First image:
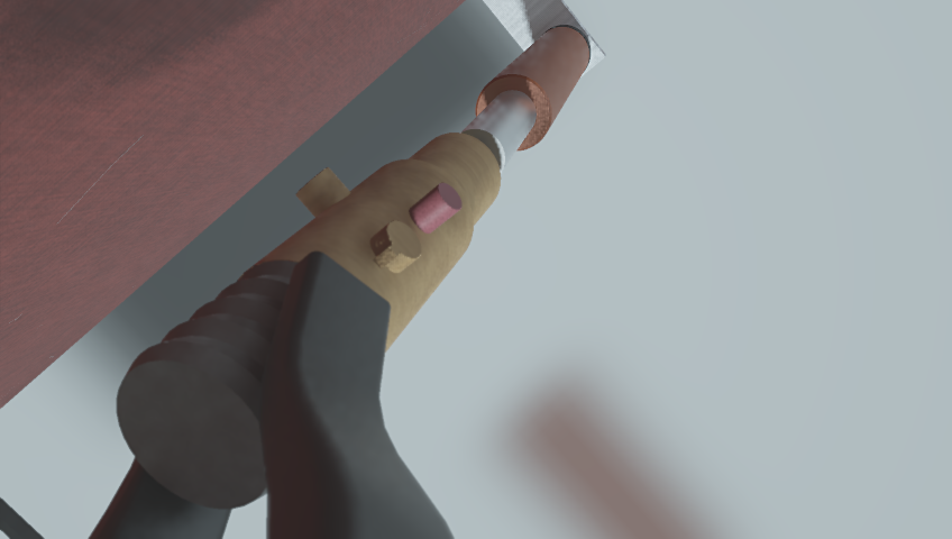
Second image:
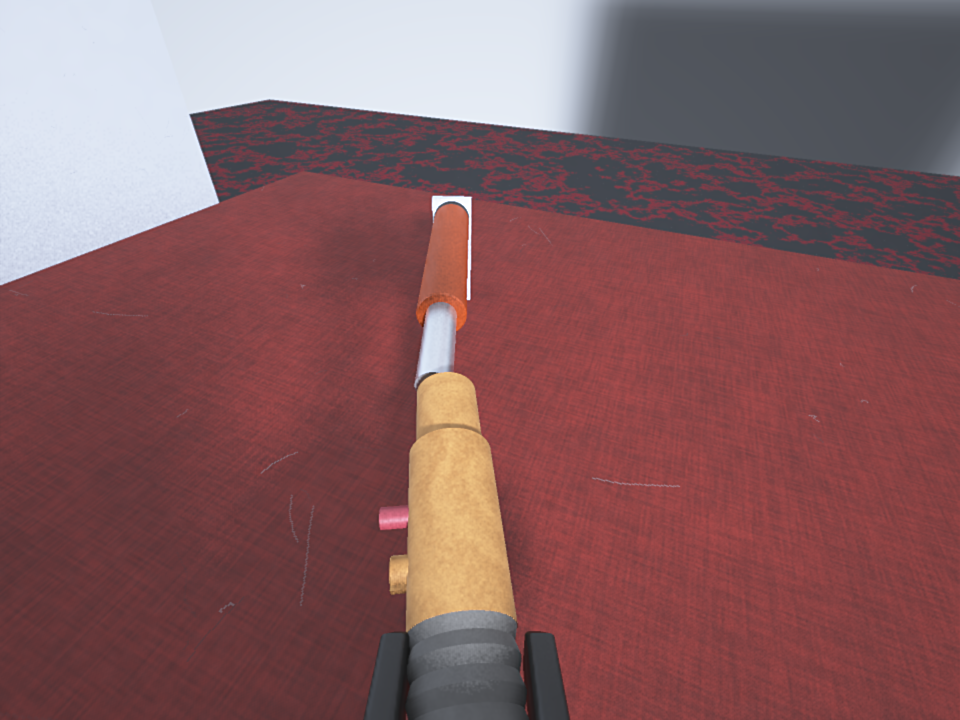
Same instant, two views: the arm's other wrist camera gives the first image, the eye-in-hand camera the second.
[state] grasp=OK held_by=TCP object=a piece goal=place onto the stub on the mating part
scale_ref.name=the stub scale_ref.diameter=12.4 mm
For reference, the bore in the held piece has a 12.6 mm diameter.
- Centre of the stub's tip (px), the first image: (476, 157)
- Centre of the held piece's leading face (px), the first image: (459, 174)
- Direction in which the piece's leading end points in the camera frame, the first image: [0.31, -0.42, 0.85]
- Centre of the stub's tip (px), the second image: (433, 386)
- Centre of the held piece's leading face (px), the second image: (446, 393)
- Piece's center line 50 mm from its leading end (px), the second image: (456, 542)
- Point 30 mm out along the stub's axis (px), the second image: (425, 459)
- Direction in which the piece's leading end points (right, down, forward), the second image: [-0.11, -0.64, 0.76]
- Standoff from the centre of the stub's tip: 3 mm
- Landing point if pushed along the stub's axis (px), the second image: (446, 386)
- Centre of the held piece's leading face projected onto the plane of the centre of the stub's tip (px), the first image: (463, 170)
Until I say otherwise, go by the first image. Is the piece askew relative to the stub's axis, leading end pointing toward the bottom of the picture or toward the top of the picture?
Up
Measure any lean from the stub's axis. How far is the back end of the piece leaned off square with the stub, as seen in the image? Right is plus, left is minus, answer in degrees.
-5°
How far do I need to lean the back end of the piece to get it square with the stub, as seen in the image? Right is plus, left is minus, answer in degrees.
5°
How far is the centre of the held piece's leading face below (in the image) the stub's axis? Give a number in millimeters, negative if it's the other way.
3
